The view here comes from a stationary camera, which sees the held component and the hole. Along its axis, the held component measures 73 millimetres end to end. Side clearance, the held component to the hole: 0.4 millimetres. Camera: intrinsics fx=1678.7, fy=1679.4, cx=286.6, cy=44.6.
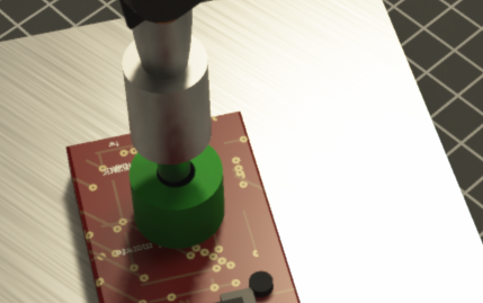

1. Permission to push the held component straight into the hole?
Yes. It's lined up and straight, so guide it straight in.
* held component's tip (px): (174, 170)
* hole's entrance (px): (176, 171)
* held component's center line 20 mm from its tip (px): (168, 103)
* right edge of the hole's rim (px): (194, 170)
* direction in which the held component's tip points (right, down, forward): [0.00, 0.66, 0.75]
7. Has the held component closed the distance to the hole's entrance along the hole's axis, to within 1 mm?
yes
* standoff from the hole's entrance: 0.5 mm
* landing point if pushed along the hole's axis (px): (174, 172)
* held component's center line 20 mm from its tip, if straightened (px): (168, 103)
